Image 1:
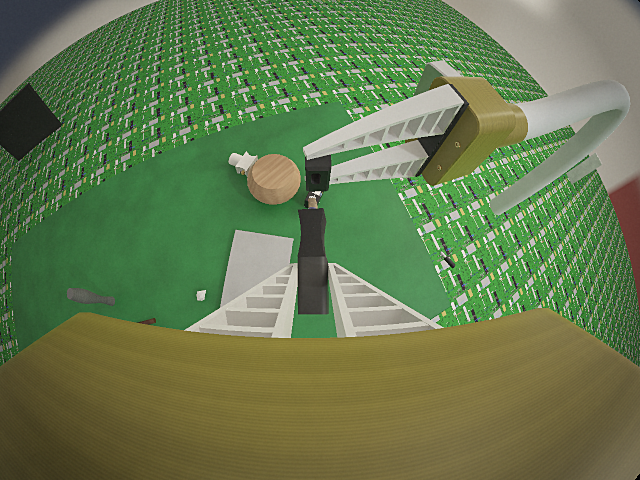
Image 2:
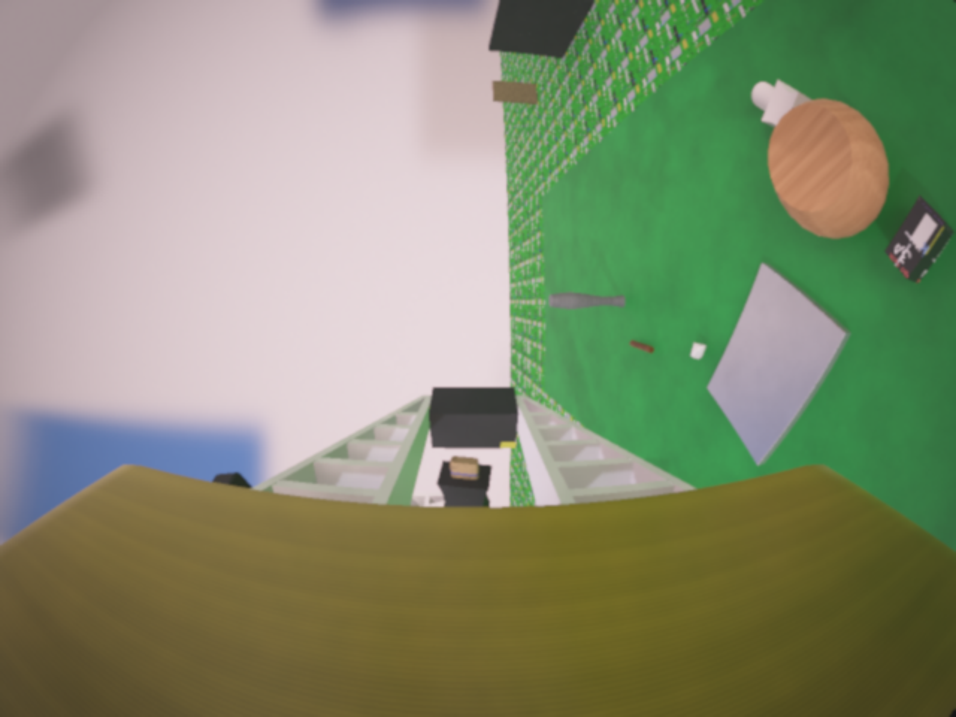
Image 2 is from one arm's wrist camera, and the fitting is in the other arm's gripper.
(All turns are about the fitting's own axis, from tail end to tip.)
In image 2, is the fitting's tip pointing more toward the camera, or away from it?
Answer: toward
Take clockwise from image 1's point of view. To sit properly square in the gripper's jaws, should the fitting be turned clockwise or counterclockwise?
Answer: clockwise
